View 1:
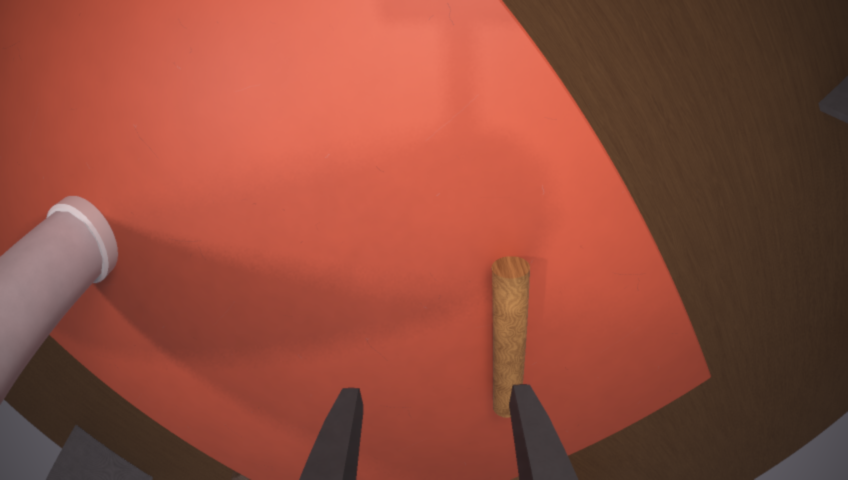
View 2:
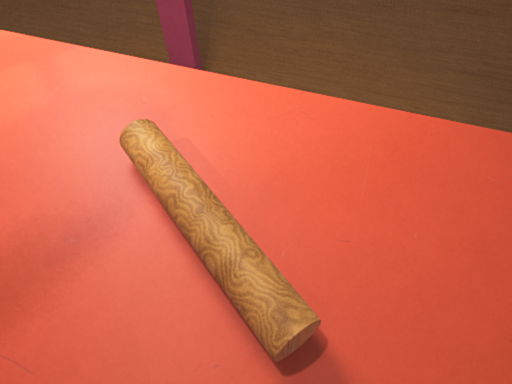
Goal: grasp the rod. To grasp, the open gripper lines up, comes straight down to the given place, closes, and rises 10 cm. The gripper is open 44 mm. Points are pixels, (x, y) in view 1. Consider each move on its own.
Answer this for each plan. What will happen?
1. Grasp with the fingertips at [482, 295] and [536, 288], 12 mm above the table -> It's held firmly, and lifts cleanly.
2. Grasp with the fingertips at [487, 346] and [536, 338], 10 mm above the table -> It's held firmly, and lifts cleanly.
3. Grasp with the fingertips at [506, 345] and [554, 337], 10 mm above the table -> A finger hits the rod on the way in.
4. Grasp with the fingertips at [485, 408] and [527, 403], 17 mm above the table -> It's held firmly, and lifts cleanly.
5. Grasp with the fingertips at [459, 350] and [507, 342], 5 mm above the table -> A finger hits the rod on the way in.
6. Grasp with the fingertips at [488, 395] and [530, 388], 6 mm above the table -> It's held firmly, and lifts cleanly.
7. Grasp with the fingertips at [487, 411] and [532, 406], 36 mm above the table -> The fingers miss it, and close on air.
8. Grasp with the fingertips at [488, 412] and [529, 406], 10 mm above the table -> The fingers miss it, and close on air.
